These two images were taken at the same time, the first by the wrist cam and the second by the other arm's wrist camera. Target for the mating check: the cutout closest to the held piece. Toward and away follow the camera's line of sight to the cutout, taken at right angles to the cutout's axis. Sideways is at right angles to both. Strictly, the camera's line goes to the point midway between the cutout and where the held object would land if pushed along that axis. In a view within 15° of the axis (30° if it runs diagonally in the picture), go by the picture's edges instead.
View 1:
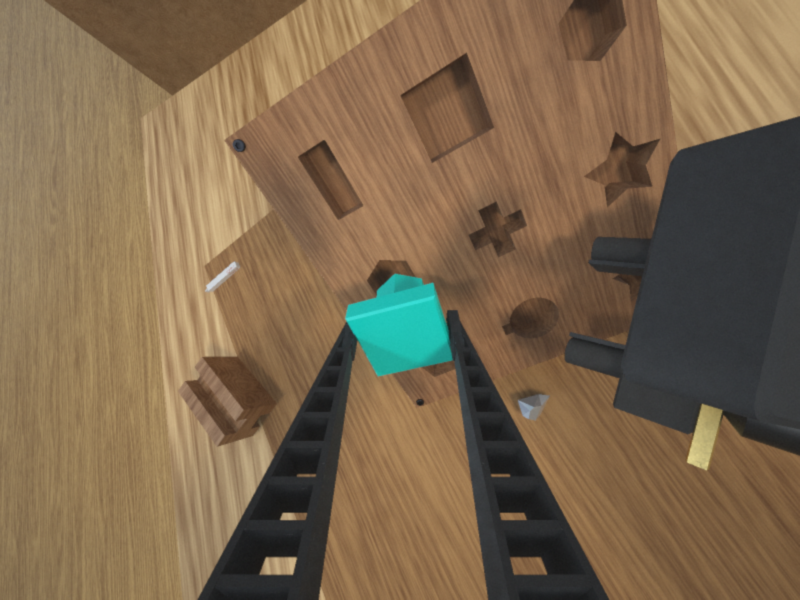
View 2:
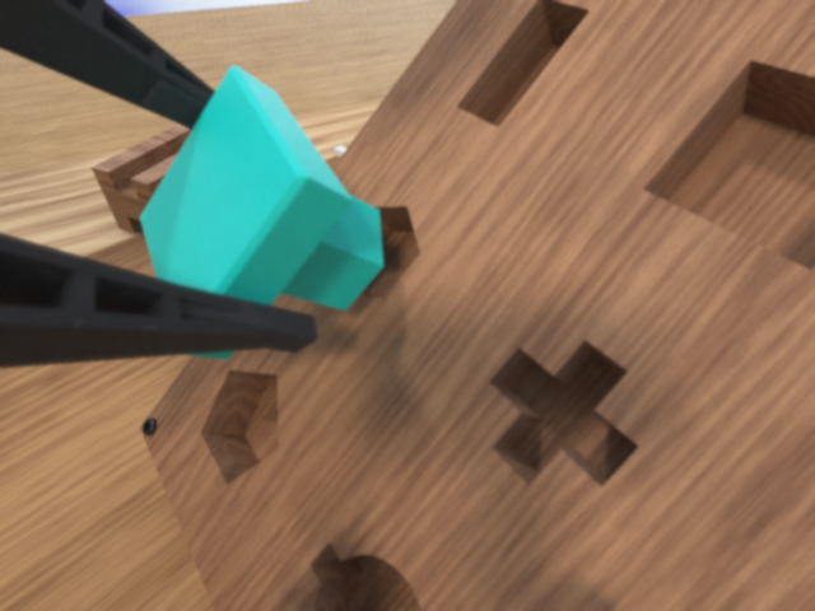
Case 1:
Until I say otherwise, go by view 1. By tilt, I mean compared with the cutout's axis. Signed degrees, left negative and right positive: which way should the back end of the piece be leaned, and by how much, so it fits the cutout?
-2°
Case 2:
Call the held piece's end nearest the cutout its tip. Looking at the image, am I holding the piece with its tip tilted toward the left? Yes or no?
Yes
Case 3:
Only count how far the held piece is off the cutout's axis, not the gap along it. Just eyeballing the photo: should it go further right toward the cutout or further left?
It should go further left.
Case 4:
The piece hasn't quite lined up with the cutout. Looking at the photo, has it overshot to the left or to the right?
It has overshot to the right.
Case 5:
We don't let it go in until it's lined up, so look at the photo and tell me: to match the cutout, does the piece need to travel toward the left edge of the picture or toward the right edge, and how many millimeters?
Toward the left edge, 6.6 mm
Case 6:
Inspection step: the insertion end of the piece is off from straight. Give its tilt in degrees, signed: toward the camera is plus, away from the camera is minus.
8°
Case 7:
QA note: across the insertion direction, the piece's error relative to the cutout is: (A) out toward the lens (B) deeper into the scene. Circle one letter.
B
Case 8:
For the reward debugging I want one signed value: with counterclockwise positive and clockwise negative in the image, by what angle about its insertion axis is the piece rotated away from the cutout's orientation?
-11°
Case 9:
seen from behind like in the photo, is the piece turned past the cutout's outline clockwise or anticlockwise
clockwise
